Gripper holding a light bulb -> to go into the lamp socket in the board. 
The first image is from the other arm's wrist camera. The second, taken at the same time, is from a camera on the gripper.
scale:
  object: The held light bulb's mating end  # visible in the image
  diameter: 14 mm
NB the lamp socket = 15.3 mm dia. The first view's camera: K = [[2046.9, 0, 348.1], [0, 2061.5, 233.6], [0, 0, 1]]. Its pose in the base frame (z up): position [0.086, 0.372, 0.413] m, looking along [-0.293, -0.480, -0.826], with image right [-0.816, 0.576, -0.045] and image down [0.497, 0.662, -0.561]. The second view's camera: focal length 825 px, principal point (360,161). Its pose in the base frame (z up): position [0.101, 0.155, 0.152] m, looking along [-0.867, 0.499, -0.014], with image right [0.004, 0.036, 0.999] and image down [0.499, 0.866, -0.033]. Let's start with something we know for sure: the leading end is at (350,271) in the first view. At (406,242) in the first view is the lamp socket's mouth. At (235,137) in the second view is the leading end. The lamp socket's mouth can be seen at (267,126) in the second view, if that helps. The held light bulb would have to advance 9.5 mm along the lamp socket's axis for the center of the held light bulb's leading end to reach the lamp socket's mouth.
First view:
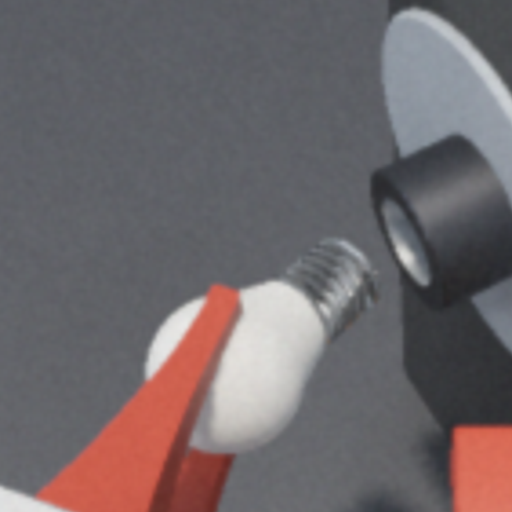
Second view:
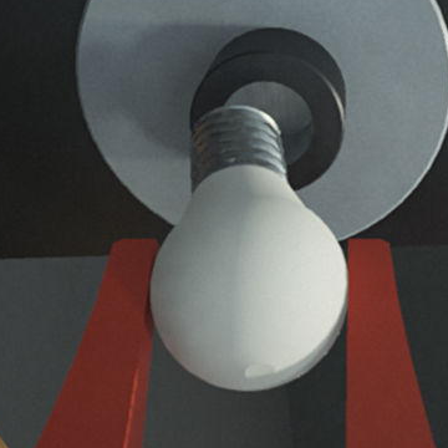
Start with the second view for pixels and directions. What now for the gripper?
Swing the light bulb's rear end 16 degrees to the left and 15 degrees toward the viewer, pivoting on its leading end. Move the light bulb 4.2 mm to the right. Then guide it straight in.

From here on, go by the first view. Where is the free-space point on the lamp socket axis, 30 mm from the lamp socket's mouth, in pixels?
(243,321)

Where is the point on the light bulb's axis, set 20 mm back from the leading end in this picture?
(267,339)

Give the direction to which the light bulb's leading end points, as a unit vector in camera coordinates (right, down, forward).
[0.66, -0.53, 0.53]

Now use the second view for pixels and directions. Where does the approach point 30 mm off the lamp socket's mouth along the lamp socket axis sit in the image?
(243,208)

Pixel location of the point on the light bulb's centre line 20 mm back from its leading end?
(245,233)

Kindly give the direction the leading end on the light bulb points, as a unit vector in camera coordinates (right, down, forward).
[-0.18, -0.67, 0.72]

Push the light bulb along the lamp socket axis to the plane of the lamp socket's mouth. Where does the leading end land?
(243,116)

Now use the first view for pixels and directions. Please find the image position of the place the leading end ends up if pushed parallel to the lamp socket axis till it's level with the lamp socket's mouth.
(401,246)
